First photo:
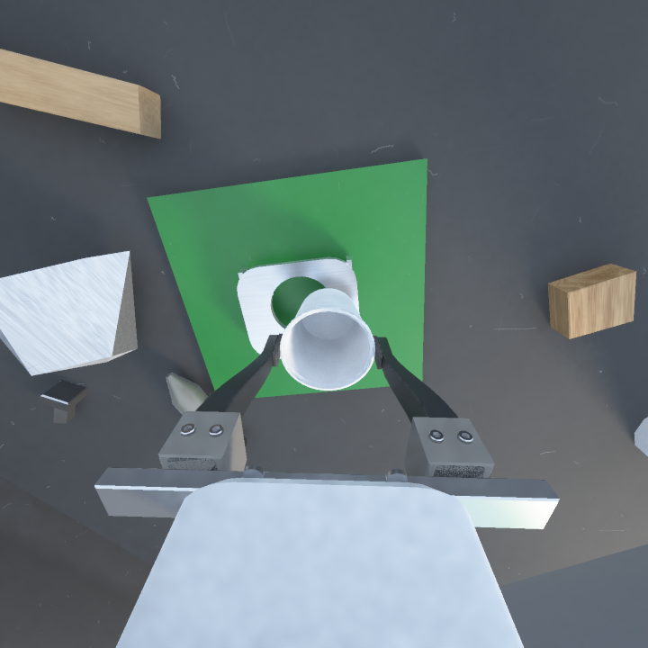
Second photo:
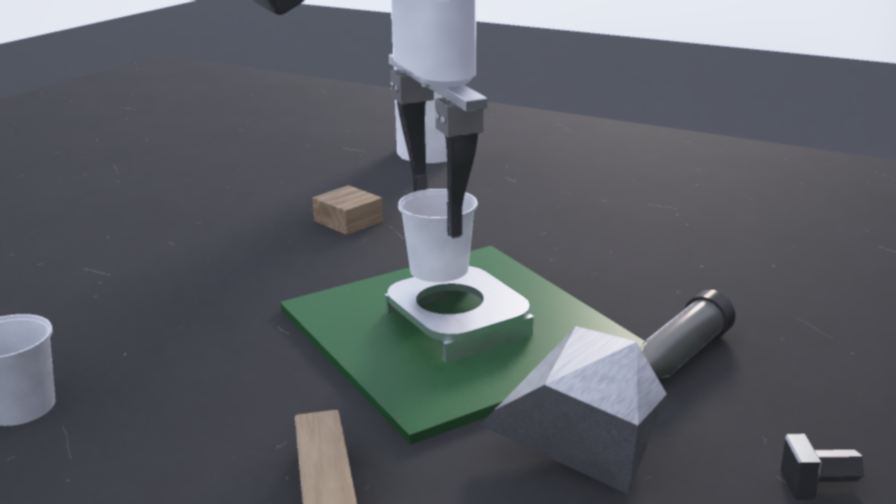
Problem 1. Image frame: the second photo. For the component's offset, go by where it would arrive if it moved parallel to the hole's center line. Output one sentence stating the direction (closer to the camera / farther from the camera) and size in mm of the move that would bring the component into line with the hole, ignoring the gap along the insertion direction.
Move it 16 mm closer to the camera.
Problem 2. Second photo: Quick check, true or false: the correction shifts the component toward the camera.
True
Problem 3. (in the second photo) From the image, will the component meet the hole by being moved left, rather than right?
No
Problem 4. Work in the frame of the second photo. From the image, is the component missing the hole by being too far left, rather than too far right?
Yes
